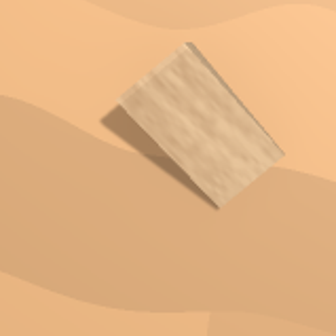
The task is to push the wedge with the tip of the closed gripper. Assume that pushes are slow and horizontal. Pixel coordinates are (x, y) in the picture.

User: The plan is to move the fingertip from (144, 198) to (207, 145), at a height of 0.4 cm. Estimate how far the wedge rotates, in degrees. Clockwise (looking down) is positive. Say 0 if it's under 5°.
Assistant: -37
